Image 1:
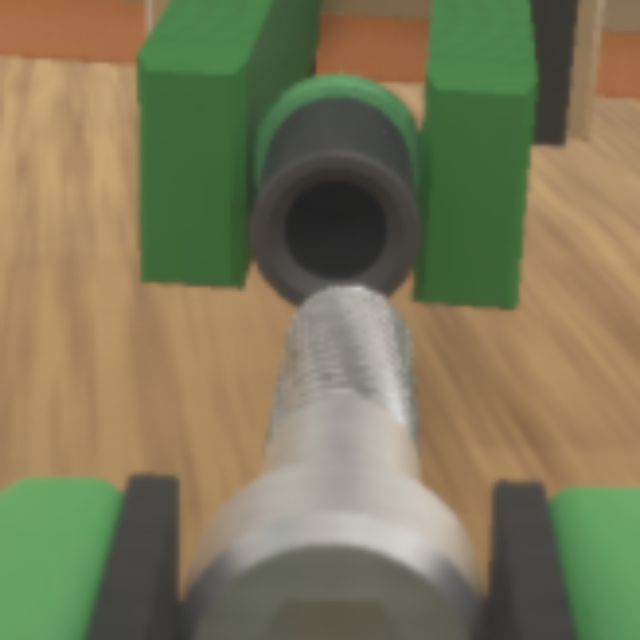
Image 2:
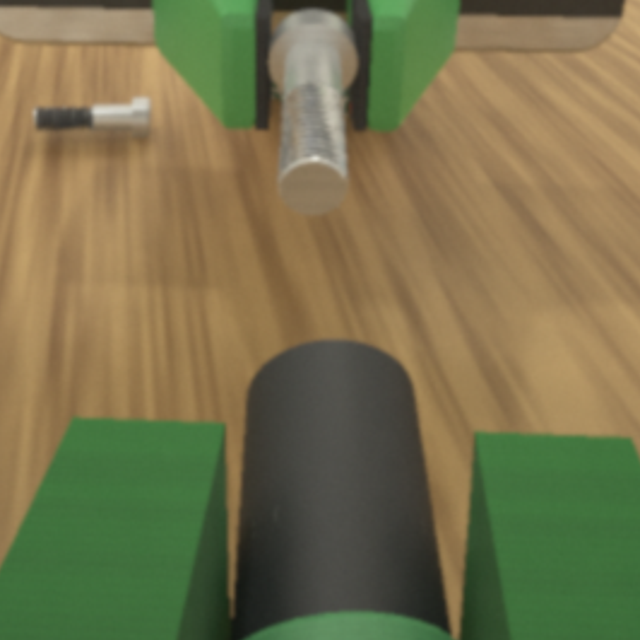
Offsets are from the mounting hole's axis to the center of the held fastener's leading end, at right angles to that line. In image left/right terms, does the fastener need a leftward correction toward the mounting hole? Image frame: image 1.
Yes

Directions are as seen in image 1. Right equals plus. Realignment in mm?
-1.0 mm

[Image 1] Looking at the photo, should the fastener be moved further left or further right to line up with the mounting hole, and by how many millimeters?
Further left, 1.0 mm

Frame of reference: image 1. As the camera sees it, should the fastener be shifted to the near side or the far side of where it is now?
the far side

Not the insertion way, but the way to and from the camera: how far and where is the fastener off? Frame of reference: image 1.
1.4 mm too close to the camera
